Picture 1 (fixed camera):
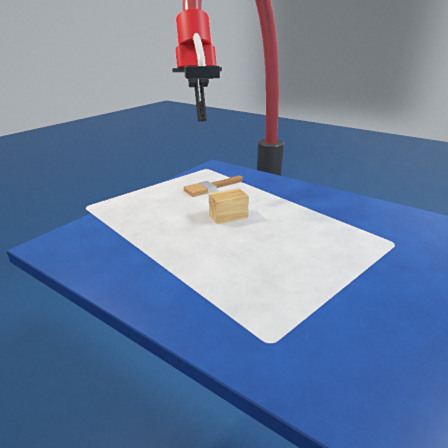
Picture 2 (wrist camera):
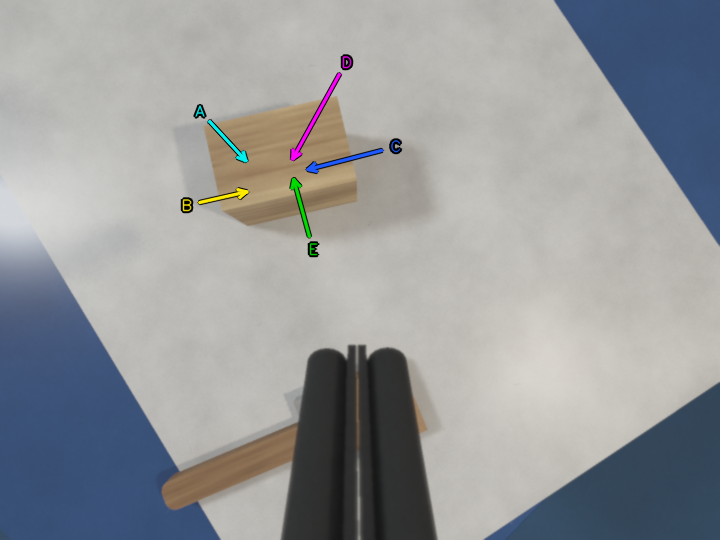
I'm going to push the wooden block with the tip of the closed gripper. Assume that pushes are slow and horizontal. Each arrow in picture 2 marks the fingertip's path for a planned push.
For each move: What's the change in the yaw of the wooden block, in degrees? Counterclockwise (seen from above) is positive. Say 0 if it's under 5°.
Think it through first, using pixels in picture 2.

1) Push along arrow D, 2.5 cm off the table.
Center of mass: (288, 167)
Path: (339, 74) to (292, 158)
Looking along the push, its line passes 0.1 cm right of the center of mass.
The fingertip meets that side 41° from head-on, so it slides along it, and the force ends up left of the center of mass.
That turns it clockwise.
Answer: -31
